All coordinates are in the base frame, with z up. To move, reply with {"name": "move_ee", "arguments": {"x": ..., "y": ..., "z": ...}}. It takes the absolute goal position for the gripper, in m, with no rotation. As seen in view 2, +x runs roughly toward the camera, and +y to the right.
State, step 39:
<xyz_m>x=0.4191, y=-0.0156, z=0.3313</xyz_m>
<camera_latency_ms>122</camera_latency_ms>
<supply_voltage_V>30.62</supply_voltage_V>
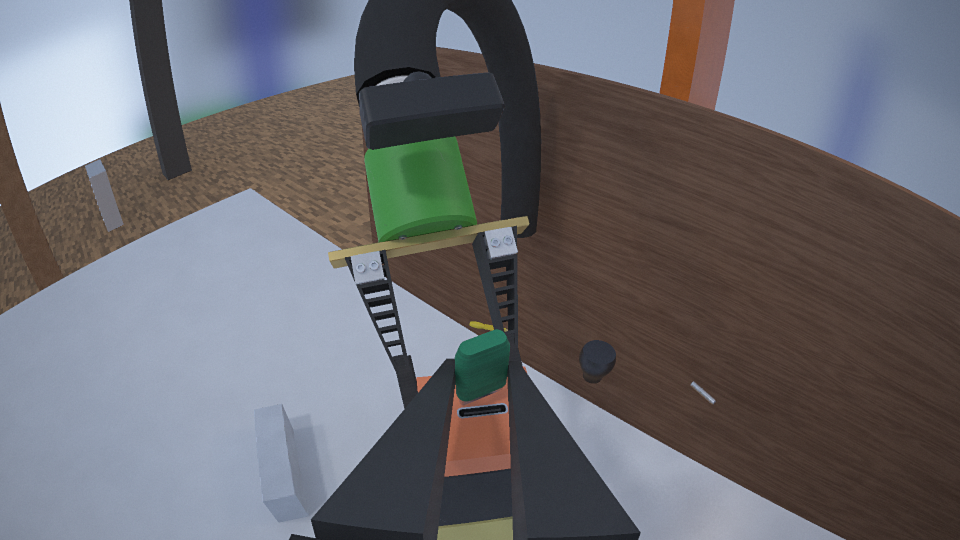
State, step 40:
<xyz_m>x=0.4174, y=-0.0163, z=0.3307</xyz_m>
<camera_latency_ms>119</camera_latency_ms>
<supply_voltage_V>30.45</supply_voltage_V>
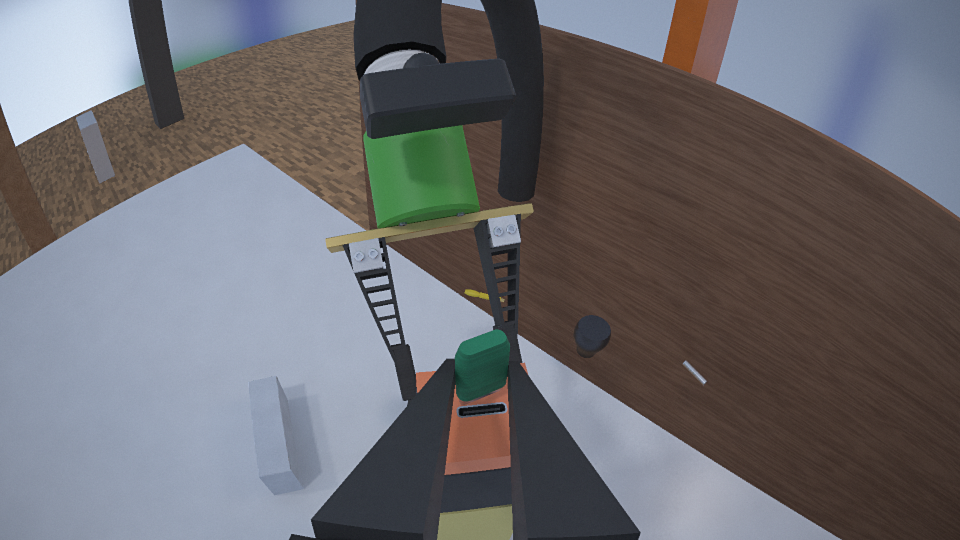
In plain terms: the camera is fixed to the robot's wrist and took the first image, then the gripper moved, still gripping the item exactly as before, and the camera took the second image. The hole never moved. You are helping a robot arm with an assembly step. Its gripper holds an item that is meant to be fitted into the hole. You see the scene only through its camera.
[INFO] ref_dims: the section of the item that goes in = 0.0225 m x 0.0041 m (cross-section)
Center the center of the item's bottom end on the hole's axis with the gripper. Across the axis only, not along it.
{"name": "move_ee", "arguments": {"x": 0.4217, "y": -0.0151, "z": 0.3307}}
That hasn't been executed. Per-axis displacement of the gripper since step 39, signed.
x=-0.0017, y=-0.0007, z=-0.0006
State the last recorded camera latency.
119 ms
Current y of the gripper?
-0.0163
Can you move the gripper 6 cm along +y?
{"name": "move_ee", "arguments": {"x": 0.4174, "y": 0.0437, "z": 0.3307}}
